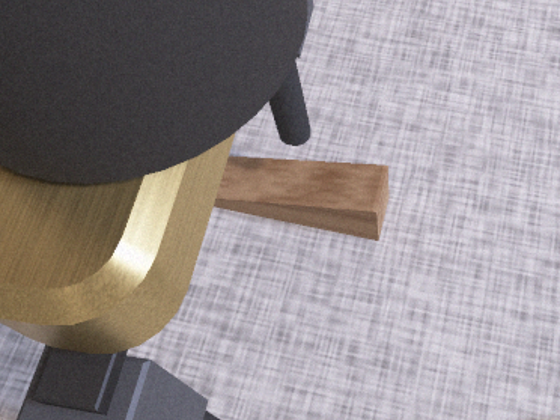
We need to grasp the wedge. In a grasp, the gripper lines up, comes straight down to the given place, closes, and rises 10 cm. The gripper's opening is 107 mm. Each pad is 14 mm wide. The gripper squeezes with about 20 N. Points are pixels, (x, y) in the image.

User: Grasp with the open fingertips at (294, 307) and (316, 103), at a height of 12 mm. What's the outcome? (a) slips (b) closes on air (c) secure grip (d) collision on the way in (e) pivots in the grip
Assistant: c
